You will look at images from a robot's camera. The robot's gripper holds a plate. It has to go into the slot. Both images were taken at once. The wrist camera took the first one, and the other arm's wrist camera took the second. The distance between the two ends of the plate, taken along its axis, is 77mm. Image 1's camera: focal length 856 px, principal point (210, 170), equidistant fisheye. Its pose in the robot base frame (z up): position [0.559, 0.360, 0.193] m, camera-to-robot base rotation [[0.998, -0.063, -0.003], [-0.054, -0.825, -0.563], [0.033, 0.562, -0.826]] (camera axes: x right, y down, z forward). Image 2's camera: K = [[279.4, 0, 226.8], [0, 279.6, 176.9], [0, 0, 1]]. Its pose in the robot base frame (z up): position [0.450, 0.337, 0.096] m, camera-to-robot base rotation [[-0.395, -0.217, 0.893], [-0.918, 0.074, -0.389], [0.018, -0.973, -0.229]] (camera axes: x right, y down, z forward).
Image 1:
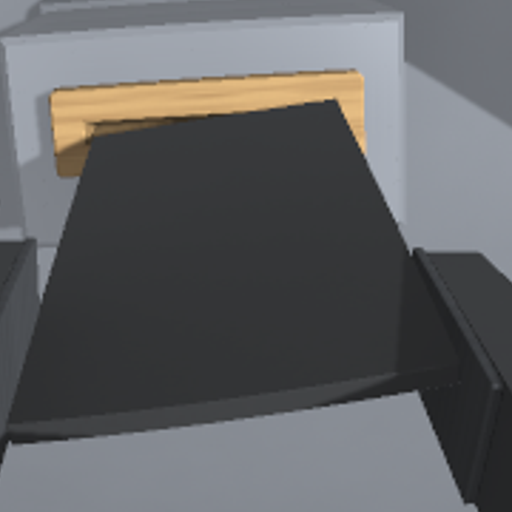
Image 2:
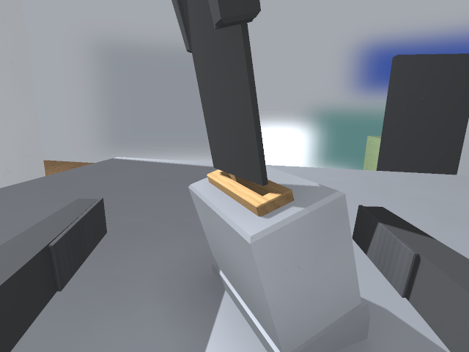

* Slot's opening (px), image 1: (208, 125)
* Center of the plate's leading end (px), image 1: (215, 123)
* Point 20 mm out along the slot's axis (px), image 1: (210, 155)
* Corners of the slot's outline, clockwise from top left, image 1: (83, 123), (332, 107), (332, 129), (85, 145)
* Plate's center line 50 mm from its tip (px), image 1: (223, 267)
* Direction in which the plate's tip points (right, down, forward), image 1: [-0.01, -0.38, 0.92]
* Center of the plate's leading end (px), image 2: (237, 175)
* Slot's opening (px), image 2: (241, 180)
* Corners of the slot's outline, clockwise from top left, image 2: (219, 172), (226, 169), (271, 191), (262, 195)
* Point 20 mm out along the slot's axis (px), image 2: (229, 138)
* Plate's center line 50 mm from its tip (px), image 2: (217, 54)
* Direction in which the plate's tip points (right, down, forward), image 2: [0.17, 0.94, 0.31]
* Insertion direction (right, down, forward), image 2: [0.27, 0.90, 0.34]
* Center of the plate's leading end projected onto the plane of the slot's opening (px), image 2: (238, 180)
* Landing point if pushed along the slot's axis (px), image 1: (214, 120)

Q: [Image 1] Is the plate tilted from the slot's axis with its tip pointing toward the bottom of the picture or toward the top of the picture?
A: Up

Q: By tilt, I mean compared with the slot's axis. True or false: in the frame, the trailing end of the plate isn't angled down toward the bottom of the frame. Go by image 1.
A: False

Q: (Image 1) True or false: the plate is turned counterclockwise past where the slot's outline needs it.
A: True

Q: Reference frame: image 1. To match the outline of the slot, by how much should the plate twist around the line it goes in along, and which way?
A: Clockwise, 6°.

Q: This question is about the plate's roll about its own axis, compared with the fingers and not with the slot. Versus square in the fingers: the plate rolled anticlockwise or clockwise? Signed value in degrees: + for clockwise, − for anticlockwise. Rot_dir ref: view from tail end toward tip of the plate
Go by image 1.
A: -11
